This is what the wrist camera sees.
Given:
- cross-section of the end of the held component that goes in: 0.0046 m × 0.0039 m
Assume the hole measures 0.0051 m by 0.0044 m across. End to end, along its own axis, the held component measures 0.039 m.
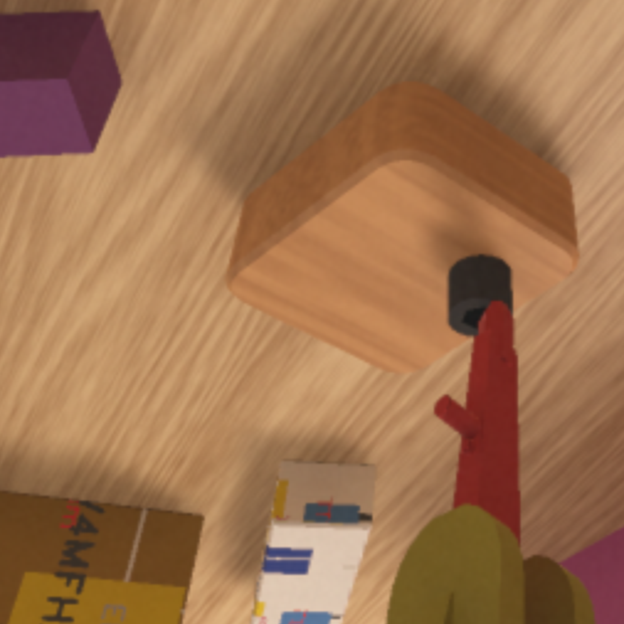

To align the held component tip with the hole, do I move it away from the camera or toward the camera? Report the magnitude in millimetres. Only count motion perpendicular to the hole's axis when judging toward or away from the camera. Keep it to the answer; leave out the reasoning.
Away, 3 mm
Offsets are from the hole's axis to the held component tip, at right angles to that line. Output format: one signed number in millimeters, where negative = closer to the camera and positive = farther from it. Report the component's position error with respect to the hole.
-3
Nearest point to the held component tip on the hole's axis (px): [480, 319]
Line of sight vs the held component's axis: 52 degrees
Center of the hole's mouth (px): [480, 318]
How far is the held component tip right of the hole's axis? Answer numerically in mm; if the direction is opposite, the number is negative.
2
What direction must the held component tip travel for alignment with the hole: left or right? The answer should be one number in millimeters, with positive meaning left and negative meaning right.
2
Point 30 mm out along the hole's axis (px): [481, 573]
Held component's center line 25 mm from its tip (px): [487, 503]
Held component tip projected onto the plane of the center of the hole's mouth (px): [497, 304]
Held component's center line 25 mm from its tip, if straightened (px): [501, 511]
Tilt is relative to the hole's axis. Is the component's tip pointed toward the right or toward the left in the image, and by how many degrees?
Toward the right, 3°
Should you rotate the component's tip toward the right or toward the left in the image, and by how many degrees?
Toward the left, 3°
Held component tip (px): [497, 306]
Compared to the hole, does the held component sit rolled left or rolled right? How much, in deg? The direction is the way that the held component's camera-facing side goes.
Can't tell exactly from this view: somewhere between 2 degrees left and 26 degrees right. A closer look or another angle would help.
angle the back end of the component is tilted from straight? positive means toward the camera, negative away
+4°
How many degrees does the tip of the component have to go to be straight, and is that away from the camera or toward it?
4°, toward the camera
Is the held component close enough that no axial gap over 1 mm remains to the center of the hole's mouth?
Yes
